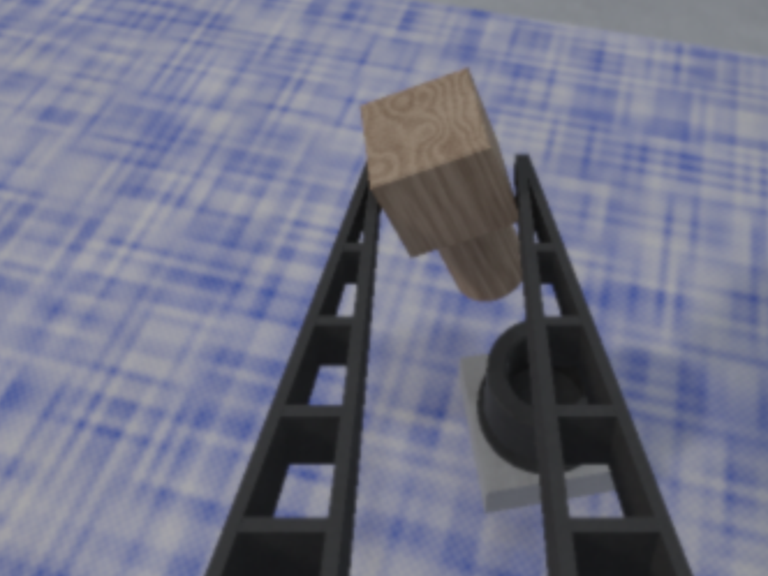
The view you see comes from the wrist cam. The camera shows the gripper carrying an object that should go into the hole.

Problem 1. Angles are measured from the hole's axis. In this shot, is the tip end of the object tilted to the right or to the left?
It's tilted to the right.
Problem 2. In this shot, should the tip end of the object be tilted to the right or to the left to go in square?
It should be tilted to the left.
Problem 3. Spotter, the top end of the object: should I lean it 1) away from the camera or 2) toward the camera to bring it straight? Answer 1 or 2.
1
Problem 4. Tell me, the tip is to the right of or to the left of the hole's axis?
left
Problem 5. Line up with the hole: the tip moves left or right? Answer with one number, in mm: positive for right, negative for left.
15.7
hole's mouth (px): [548, 370]
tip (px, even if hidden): [492, 273]
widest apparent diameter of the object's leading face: 58 px
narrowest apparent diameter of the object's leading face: 47 px
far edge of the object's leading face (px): [495, 249]
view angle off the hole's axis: 30°
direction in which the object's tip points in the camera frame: [0.30, 0.68, 0.67]
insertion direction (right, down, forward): [0.00, 0.72, 0.69]
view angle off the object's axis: 37°
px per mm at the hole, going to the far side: 3.5
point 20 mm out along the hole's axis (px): [554, 327]
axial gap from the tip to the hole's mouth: 36.4 mm
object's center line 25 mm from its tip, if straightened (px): [497, 203]
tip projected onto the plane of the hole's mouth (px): [488, 356]
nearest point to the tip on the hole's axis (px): [560, 287]
